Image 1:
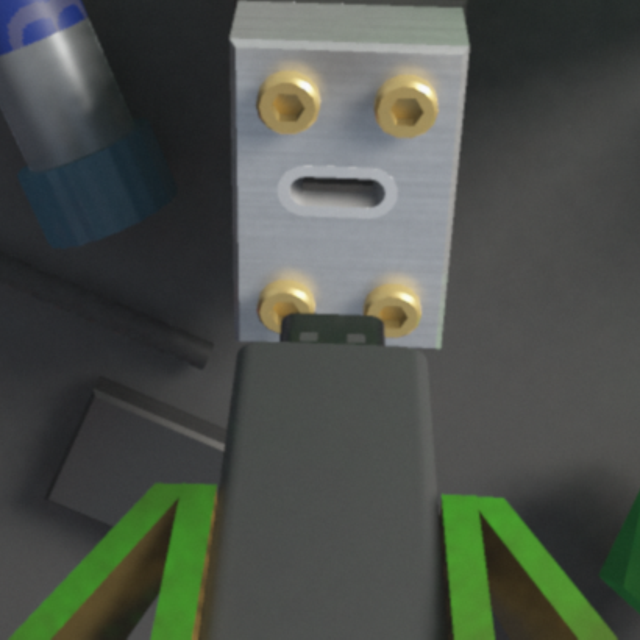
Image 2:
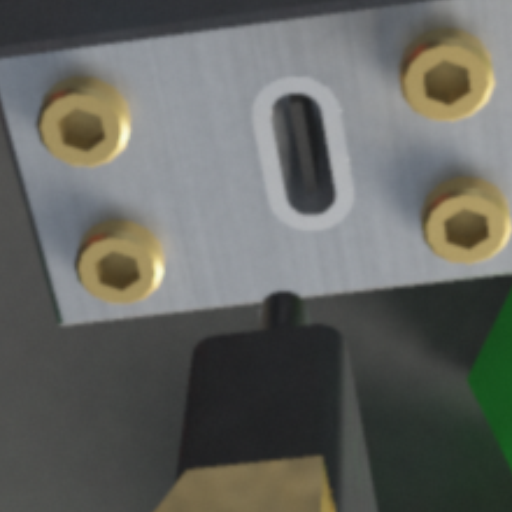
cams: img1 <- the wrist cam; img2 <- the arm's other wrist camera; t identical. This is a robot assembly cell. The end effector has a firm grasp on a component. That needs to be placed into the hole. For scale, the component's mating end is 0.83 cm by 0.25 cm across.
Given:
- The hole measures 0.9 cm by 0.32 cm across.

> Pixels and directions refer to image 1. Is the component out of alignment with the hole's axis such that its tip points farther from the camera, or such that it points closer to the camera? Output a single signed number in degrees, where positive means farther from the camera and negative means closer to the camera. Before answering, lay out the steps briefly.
If it were straight, the component would be seen about 37° from end-on
It's seen about 37° from end-on
Its tail end leans 37 - 37 = 0°
Final answer: 0

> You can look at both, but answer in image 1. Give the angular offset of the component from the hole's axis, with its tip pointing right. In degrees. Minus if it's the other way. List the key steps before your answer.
Tip at (332, 324)
30 mm back along its center line: (323, 631)
If it were straight, that would be at (321, 630)
The difference has a component of 1.9 px right
At about 16.98 px/mm, that's 1.9 / 16.98 = 0.1 mm
Its tail end leans asin(0.1 / 30) = 0° that way
Final answer: 0

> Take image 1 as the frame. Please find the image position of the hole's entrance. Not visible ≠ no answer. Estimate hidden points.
(337, 192)

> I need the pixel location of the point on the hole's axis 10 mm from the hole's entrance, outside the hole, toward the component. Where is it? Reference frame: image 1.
(335, 250)

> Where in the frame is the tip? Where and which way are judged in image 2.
(293, 351)

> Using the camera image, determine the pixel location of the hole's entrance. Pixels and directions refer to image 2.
(303, 155)

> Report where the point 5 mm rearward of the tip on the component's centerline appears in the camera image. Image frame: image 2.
(289, 410)

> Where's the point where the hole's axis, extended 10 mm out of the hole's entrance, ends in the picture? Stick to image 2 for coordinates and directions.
(299, 241)

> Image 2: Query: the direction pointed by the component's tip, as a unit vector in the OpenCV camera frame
[0.04, -0.53, 0.85]

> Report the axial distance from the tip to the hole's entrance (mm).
20.7

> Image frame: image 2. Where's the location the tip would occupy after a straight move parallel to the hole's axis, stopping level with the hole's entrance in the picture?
(303, 155)

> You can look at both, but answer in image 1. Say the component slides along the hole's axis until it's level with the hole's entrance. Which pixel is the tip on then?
(337, 192)
